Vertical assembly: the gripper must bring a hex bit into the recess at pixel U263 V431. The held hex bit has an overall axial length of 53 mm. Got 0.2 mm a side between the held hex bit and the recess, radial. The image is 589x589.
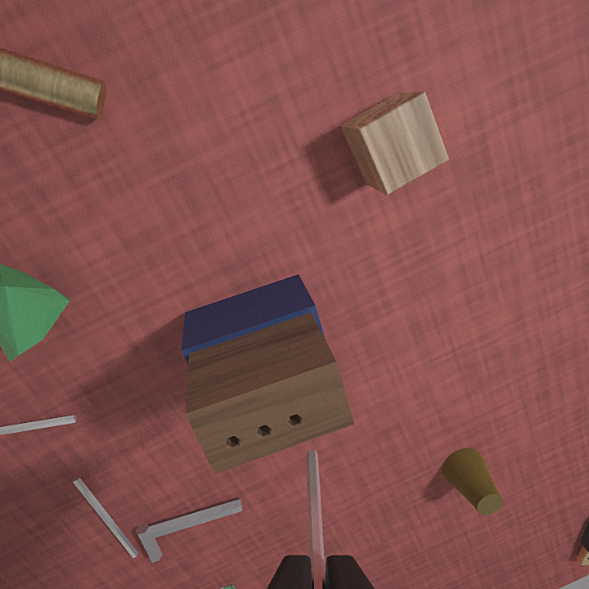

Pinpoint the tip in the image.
[311, 453]
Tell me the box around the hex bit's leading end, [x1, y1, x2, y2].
[306, 449, 317, 457]
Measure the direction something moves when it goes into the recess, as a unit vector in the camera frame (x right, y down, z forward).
[-0.17, -0.38, 0.91]
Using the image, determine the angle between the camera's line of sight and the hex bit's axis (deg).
44°
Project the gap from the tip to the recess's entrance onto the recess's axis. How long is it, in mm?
2 mm
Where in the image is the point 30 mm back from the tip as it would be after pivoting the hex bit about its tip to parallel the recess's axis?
[339, 543]
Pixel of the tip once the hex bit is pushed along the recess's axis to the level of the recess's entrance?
[310, 448]
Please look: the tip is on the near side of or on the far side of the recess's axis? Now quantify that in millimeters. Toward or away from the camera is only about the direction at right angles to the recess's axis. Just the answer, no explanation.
far side, 10 mm
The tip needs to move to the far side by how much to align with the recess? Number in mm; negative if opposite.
-10
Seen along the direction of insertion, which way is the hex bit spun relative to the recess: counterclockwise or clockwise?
It's spun clockwise.
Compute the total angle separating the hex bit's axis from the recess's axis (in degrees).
10°
